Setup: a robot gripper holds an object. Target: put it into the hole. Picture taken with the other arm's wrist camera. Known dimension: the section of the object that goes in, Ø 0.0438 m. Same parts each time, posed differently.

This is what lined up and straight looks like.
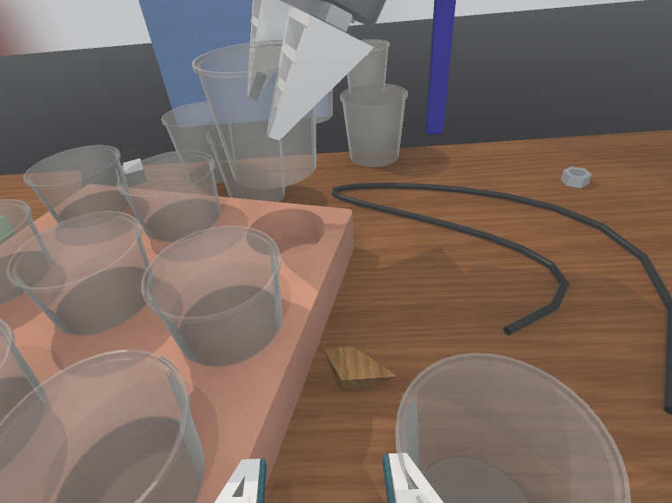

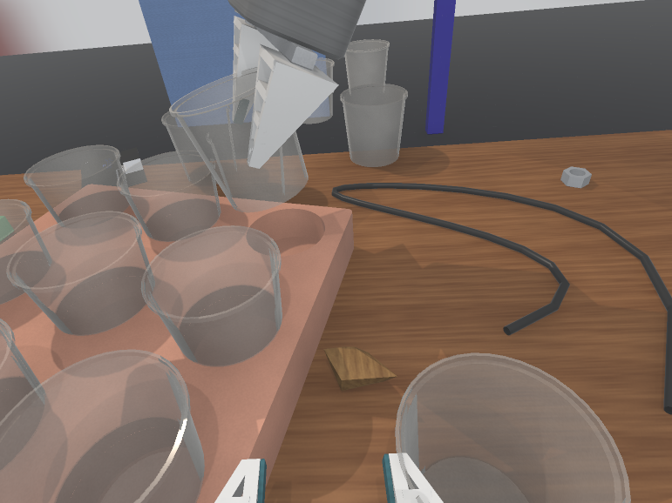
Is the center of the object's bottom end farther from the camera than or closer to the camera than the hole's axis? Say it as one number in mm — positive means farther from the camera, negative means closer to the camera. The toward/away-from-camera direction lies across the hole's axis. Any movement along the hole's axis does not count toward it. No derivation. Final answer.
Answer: -0.5
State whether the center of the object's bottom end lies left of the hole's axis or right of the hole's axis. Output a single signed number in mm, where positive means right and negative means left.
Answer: -4.6
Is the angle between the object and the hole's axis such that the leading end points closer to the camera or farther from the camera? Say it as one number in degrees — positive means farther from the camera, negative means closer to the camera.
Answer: -5
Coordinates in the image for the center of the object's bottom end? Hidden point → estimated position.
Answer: [269, 188]
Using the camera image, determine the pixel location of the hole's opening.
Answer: [285, 230]
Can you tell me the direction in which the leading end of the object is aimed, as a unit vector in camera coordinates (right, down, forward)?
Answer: [0.30, 0.79, 0.53]
